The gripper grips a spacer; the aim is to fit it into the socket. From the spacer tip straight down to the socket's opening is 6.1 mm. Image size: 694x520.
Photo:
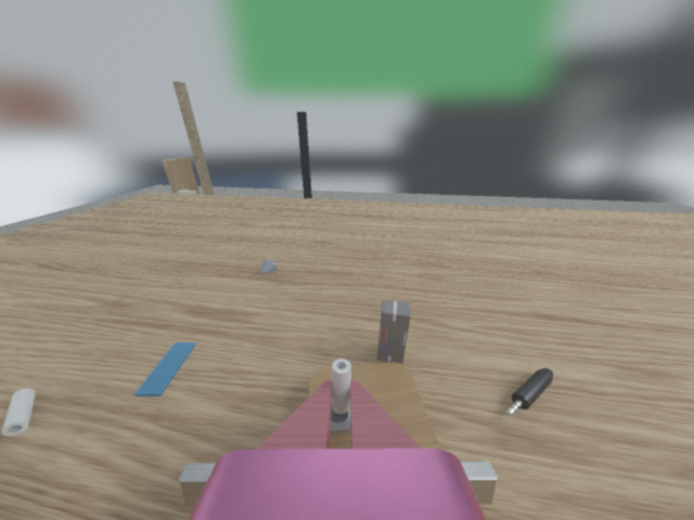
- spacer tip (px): [340, 405]
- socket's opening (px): [338, 412]
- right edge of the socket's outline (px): [348, 412]
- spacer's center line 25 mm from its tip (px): [341, 370]
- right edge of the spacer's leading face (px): [349, 405]
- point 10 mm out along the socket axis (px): [338, 401]
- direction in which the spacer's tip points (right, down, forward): [-0.02, 0.92, 0.38]
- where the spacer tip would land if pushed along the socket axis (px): [341, 412]
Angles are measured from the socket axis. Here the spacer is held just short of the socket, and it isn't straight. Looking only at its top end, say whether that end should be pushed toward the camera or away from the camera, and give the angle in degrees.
Toward the camera, 7°
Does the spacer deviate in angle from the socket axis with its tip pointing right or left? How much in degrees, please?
left, 1°
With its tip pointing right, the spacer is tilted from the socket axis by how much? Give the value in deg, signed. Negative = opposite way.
-1
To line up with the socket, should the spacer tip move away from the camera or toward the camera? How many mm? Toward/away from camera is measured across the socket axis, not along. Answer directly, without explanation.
away, 0.1 mm
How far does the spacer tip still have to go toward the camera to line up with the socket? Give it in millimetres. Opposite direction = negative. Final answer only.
-0.1
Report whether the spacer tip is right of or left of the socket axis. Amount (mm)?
right, 1.5 mm
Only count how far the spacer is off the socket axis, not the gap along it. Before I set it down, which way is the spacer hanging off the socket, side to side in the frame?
Right
